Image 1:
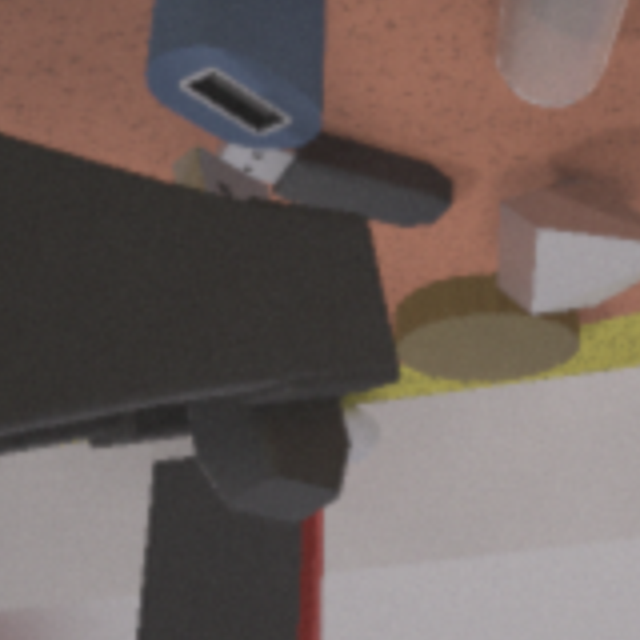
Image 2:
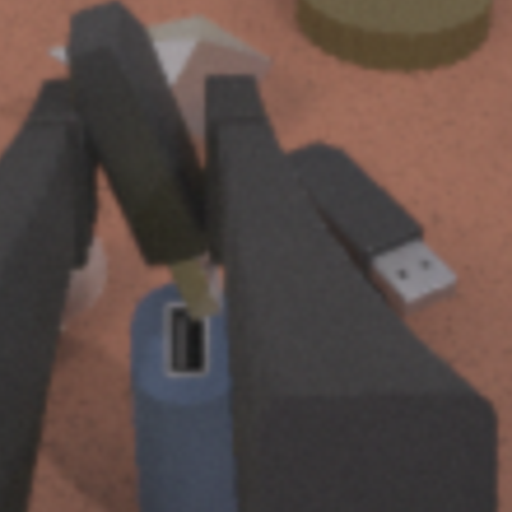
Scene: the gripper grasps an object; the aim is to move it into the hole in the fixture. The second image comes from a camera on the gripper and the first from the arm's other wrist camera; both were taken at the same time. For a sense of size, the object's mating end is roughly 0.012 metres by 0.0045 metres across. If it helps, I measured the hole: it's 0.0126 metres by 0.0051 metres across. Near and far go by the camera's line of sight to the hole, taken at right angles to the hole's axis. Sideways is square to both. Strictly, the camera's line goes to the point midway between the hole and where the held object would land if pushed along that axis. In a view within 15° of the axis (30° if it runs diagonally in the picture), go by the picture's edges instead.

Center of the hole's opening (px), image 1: (237, 103)
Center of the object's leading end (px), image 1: (221, 174)
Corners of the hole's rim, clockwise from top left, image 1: (183, 85), (213, 70), (287, 120), (258, 132)
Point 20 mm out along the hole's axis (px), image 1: (226, 239)
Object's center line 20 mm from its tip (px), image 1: (246, 298)
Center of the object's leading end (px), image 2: (205, 286)
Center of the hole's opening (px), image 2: (186, 338)
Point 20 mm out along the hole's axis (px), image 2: (183, 234)
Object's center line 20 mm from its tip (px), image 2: (161, 183)
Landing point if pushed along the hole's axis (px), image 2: (206, 332)
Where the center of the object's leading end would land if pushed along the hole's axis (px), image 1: (226, 114)

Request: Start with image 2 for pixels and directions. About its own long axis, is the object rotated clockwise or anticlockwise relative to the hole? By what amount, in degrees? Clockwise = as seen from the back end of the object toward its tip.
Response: 0°

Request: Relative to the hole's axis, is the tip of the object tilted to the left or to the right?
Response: Right

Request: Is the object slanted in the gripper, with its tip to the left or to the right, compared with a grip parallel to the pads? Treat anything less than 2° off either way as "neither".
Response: Right

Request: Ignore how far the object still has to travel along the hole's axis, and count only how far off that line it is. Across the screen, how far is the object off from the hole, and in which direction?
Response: 3.0 mm to the right
